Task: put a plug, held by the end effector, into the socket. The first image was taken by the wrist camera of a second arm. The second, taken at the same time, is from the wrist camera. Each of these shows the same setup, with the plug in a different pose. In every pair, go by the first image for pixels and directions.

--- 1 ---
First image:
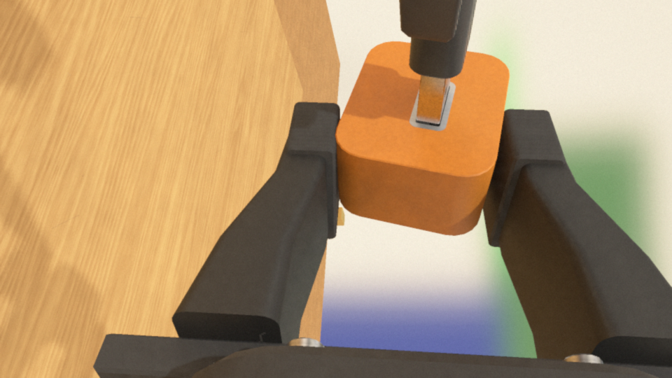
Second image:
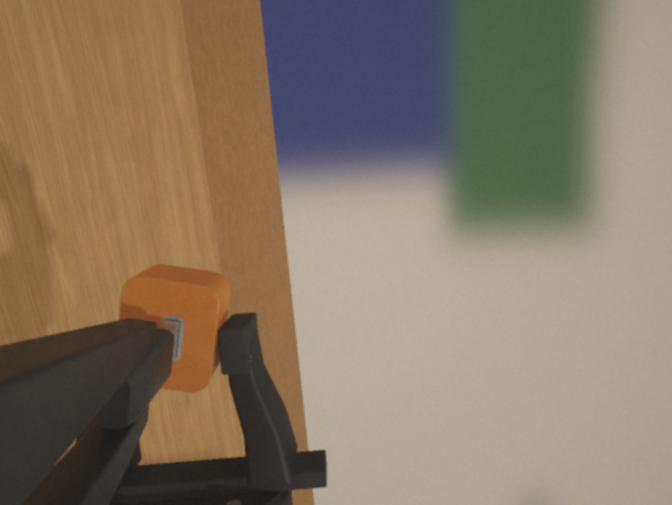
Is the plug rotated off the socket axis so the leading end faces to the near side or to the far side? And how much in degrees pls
0°
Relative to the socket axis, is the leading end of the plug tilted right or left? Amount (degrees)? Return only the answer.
0°
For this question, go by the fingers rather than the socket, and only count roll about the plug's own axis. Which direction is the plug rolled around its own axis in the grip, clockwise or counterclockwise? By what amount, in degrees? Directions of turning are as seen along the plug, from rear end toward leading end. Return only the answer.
0°
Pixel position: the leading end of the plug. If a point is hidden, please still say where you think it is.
(433, 102)
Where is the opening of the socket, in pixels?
(433, 103)
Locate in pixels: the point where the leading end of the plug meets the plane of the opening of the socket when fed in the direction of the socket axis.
(433, 103)

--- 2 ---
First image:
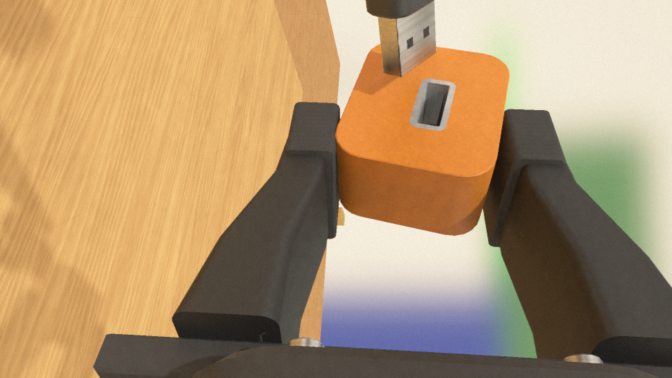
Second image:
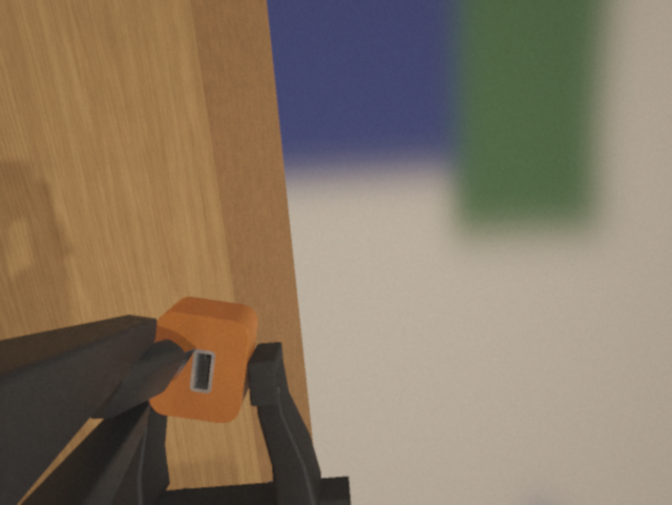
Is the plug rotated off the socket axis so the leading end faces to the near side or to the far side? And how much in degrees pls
Near side, 12°
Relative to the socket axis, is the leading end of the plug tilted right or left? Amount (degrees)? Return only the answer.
Right, 8°
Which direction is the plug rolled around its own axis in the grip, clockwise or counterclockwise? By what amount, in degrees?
Clockwise, 23°
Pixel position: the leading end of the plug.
(410, 63)
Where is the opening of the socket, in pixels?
(433, 103)
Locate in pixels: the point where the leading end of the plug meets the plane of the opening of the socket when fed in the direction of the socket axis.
(408, 81)

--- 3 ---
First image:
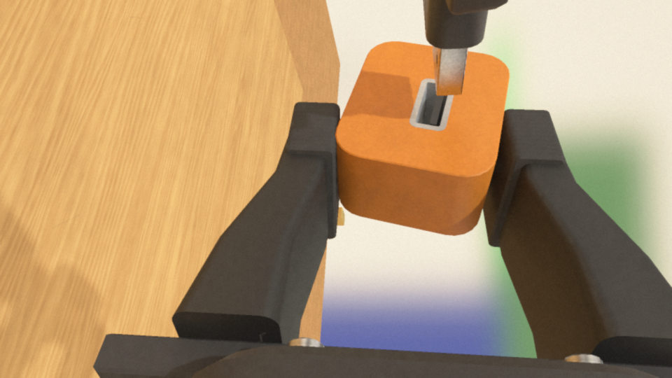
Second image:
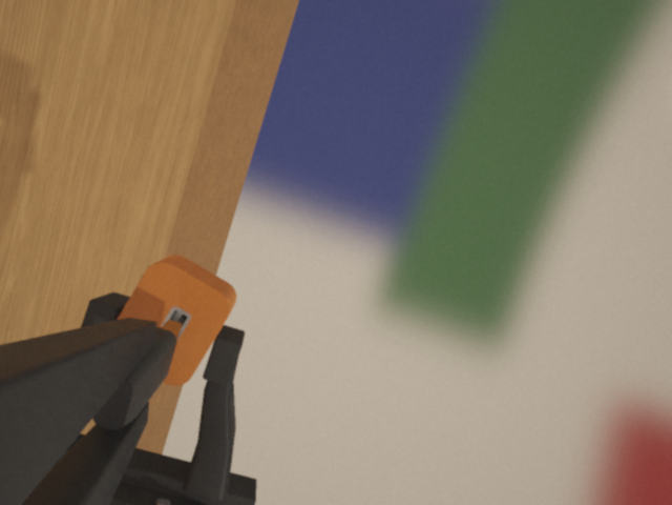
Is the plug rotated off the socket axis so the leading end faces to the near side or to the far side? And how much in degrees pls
Far side, 5°
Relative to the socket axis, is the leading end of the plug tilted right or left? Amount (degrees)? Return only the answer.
Right, 2°
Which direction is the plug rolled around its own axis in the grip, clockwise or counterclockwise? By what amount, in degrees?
Clockwise, 9°
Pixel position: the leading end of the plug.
(446, 72)
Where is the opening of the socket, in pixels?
(433, 103)
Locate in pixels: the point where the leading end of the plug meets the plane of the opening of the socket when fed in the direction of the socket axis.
(441, 105)

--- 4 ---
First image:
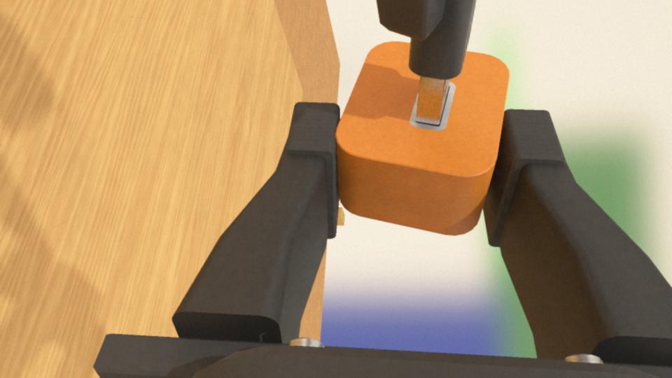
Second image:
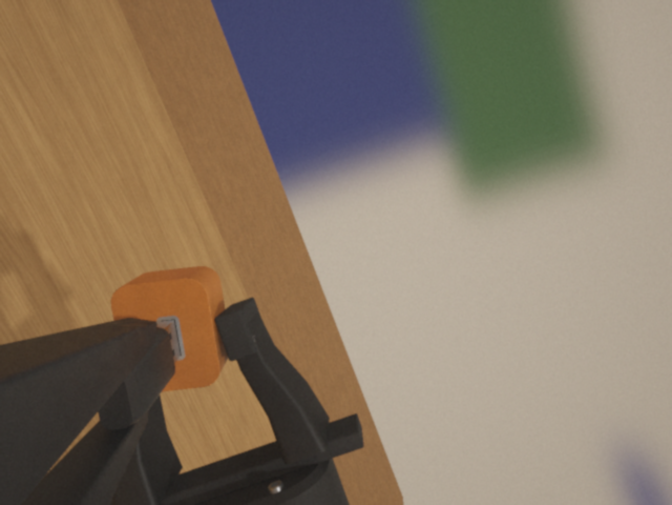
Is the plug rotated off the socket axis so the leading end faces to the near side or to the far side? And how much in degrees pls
0°
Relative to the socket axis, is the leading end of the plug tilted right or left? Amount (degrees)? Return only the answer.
0°
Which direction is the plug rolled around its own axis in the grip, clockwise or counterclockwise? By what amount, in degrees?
Counterclockwise, 15°
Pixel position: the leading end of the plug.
(432, 103)
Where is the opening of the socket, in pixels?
(433, 103)
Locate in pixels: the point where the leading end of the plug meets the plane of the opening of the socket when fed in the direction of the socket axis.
(432, 103)

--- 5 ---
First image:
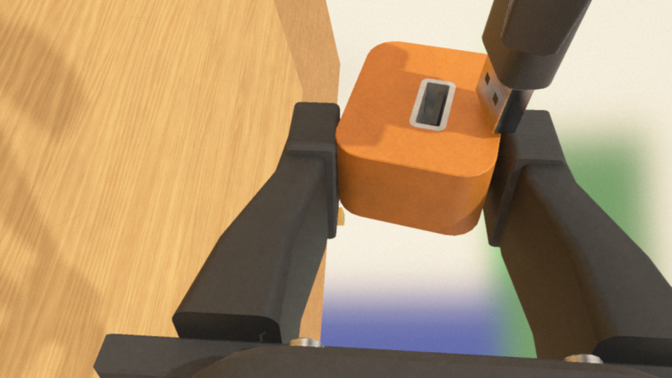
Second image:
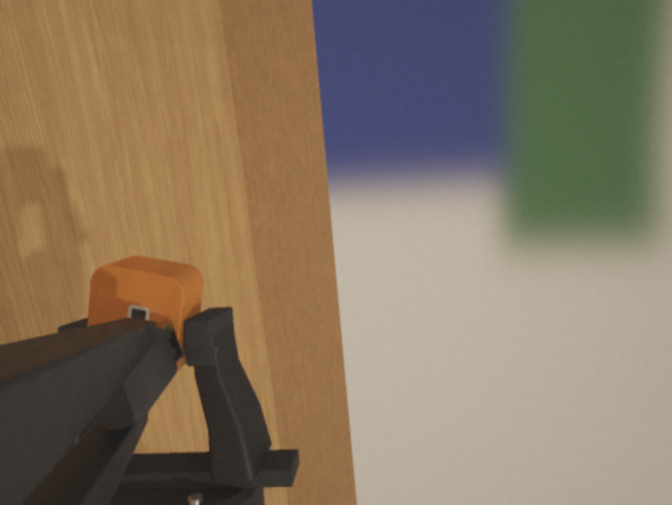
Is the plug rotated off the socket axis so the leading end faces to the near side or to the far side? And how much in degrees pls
0°
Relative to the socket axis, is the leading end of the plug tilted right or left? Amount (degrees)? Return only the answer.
Left, 6°
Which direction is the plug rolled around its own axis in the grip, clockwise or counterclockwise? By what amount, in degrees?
Counterclockwise, 23°
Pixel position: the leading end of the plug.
(494, 110)
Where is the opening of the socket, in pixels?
(433, 103)
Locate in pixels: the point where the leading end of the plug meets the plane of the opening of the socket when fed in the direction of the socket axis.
(492, 117)

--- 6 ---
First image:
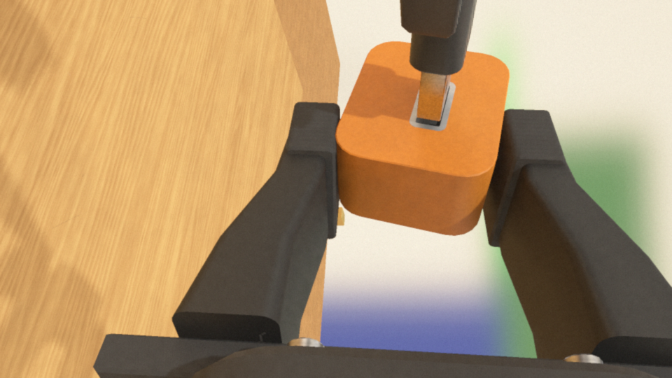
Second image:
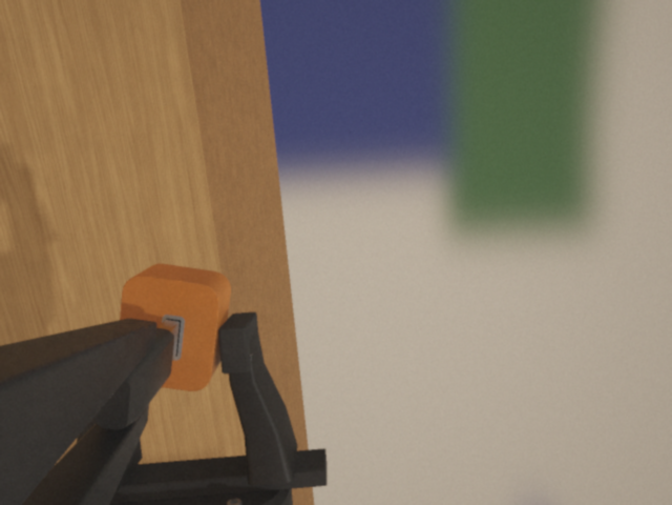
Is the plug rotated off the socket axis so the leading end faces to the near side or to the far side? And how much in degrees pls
0°
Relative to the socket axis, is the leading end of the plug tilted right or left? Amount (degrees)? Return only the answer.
0°
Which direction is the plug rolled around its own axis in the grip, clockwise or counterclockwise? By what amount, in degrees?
0°
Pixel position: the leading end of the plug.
(433, 99)
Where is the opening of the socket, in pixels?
(433, 103)
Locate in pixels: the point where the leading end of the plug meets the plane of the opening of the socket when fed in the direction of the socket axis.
(433, 103)
